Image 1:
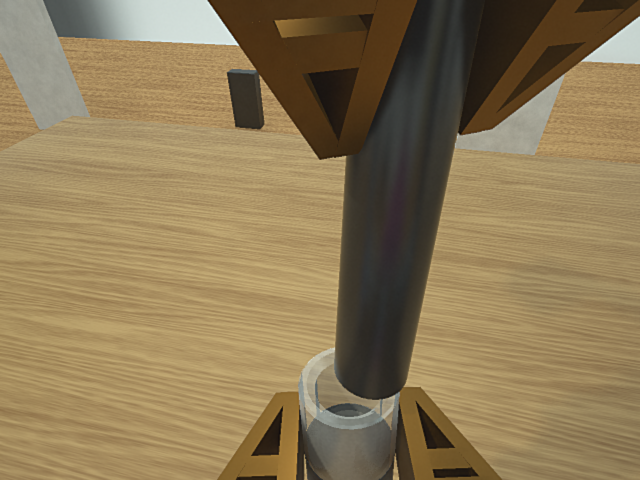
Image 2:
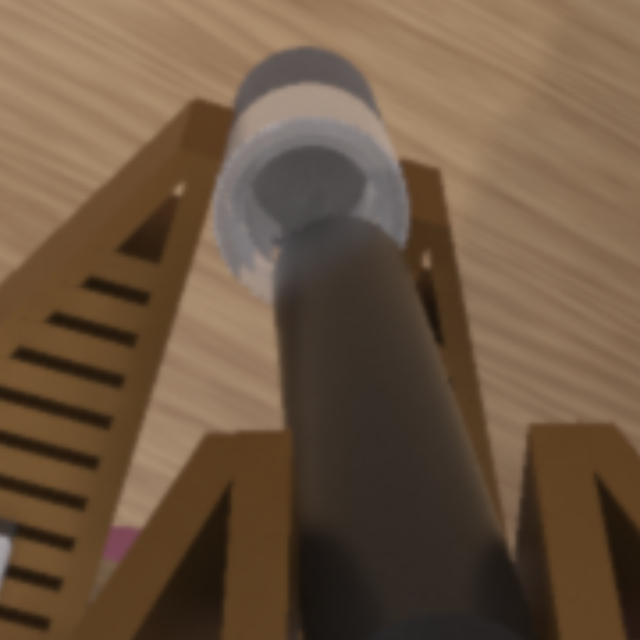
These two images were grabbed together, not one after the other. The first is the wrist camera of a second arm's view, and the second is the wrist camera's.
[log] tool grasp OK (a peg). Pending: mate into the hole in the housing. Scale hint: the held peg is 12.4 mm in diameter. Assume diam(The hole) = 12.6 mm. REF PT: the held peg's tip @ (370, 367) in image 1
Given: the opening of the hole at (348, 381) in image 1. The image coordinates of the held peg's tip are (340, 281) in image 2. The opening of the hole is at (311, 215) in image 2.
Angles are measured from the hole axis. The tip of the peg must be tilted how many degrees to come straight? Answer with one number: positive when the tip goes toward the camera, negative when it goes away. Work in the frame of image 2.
-4°
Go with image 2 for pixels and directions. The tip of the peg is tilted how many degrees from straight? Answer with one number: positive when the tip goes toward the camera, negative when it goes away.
+4°
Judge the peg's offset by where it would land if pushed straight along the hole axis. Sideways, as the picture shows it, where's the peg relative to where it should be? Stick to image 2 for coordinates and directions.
Too far right
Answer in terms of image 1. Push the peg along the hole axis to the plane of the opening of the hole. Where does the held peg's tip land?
(369, 394)
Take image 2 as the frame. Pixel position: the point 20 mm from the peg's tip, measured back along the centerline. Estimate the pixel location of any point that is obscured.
(363, 389)
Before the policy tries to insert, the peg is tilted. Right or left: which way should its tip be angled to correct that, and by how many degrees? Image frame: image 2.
Right, 2 degrees
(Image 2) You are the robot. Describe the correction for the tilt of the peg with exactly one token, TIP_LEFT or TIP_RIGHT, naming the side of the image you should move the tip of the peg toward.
TIP_RIGHT
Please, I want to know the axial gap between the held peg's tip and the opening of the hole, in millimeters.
7
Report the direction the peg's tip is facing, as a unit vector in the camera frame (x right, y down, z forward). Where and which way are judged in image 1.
[-0.03, 0.87, 0.50]
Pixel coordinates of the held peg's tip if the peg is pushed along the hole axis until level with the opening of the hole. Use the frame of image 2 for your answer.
(337, 257)
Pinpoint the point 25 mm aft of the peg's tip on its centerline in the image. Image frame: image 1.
(386, 240)
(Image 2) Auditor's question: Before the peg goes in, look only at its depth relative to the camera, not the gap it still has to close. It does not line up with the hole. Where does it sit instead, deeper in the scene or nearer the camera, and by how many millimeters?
Deeper in the scene, 4 mm
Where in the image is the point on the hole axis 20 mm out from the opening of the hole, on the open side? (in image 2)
(316, 287)
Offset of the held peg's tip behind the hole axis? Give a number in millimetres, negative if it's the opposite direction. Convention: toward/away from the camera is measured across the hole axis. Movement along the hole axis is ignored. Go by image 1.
-3
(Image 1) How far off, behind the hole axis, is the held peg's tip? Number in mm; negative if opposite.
-3
